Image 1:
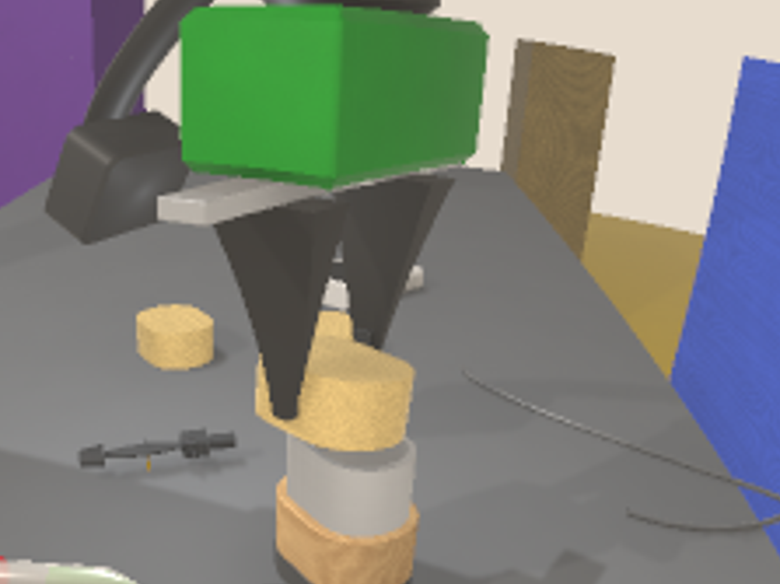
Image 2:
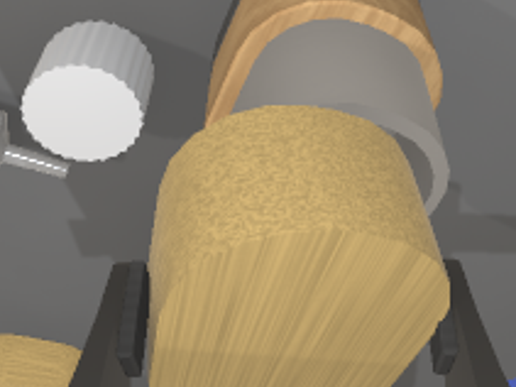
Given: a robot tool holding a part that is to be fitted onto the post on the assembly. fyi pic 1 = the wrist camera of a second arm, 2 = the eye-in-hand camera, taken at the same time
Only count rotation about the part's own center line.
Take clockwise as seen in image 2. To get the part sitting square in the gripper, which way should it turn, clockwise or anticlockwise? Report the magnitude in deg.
15 degrees anticlockwise
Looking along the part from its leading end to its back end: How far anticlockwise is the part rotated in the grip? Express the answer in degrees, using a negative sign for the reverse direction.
+15
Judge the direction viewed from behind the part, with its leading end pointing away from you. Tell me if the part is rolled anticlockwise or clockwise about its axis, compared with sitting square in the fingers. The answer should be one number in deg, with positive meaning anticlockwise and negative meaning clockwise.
-15
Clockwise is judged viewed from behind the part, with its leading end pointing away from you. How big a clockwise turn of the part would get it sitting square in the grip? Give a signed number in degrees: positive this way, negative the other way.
-15
